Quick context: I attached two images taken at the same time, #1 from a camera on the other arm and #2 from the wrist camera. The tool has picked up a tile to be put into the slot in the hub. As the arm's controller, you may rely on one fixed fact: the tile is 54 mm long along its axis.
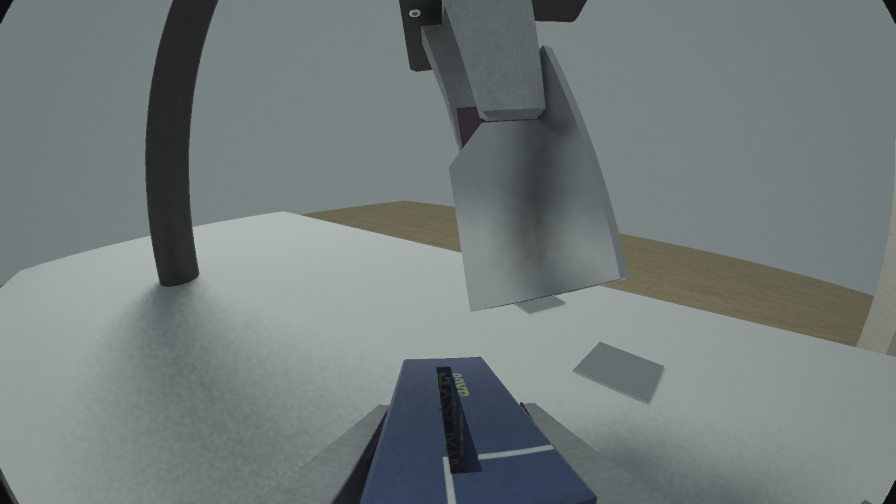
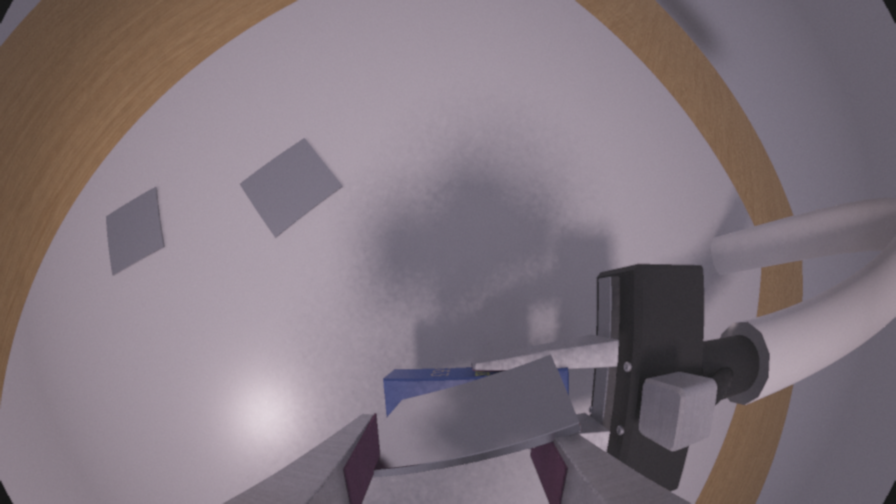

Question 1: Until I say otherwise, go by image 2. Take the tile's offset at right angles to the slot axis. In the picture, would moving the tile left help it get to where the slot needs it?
No
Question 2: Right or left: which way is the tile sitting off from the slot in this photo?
left
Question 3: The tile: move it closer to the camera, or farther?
Farther
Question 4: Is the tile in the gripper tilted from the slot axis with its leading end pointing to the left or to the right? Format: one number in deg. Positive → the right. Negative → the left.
6.5
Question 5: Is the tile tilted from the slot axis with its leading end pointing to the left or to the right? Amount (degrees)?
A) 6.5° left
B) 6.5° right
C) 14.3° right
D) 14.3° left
B
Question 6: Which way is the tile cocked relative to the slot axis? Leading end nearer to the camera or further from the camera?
nearer
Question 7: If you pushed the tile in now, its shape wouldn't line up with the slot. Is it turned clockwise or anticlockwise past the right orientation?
It's turned anticlockwise past it.
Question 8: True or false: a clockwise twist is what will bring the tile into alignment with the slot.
True
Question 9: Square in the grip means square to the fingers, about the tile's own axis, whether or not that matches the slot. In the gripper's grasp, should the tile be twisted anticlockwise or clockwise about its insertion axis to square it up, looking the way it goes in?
Clockwise
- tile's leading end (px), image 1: [525, 301]
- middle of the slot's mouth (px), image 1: [450, 399]
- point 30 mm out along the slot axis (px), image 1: [447, 276]
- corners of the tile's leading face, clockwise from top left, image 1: [470, 311], [619, 280], [628, 278], [477, 310]
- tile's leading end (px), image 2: [474, 383]
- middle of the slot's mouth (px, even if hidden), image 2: [480, 409]
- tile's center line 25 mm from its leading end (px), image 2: [464, 411]
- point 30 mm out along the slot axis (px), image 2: [481, 434]
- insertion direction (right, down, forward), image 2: [0.09, 0.15, 0.98]
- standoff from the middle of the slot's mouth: 23 mm
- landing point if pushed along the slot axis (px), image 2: [474, 370]
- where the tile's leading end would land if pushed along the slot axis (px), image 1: [525, 390]
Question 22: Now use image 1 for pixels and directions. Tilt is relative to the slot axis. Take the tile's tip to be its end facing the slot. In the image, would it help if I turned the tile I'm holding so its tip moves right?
No
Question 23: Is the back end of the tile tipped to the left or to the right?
left
